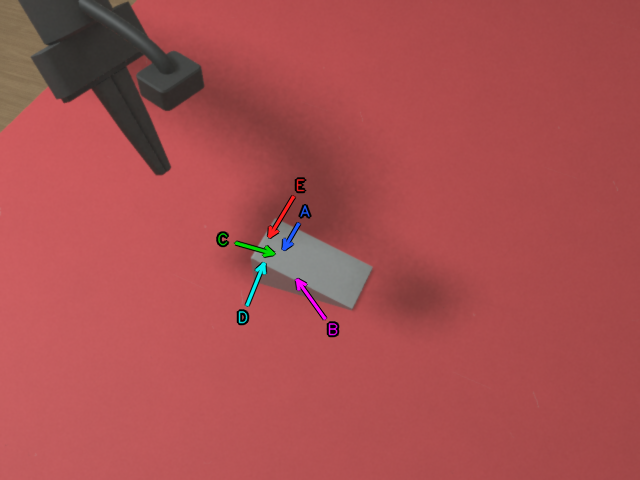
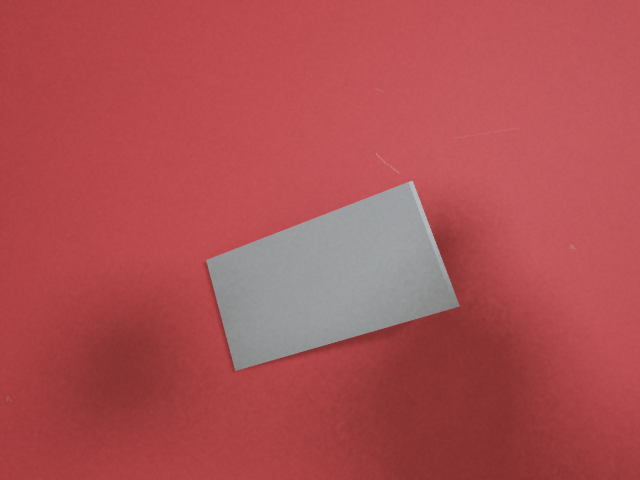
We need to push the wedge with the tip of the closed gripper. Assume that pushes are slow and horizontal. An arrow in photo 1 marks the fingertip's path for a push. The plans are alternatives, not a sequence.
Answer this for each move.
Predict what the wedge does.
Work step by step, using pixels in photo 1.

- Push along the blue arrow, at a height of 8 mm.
Center of mass: (299, 263)
Path: (298, 224) to (284, 248)
Looking along the push, its line passes 25 mm right of the center of mass.
Pushing on the right turns it counterclockwise.
Answer: It slides, and turns counterclockwise by about 15° (seen from above).

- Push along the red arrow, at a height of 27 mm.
Center of mass: (299, 263)
Path: (293, 197) to (269, 236)
Looking along the push, its line passes 38 mm right of the center of mass.
Pushing on the right turns it counterclockwise.
Answer: It slides, and turns counterclockwise by about 20° (seen from above).
